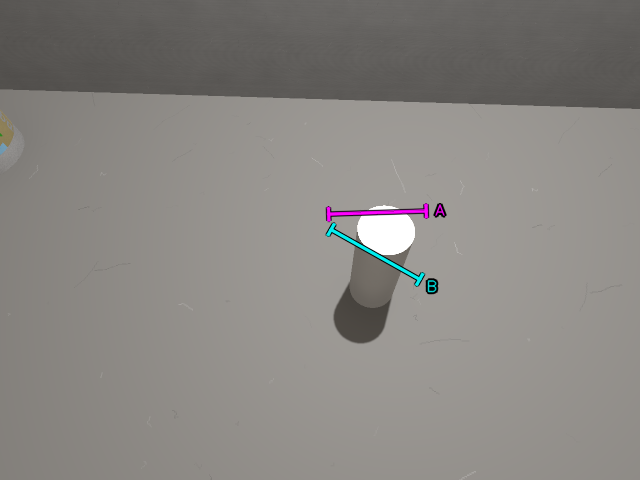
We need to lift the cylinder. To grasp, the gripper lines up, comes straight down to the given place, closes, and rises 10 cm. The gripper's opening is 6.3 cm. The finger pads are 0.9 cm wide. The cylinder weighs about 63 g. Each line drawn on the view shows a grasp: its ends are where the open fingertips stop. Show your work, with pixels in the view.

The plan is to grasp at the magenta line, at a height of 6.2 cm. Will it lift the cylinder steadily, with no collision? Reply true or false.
Open fingertips: [328, 214] and [426, 211]
Way in: clear.
Between the pads: nothing. They close 0.5 cm to the side of it.
Answer: false
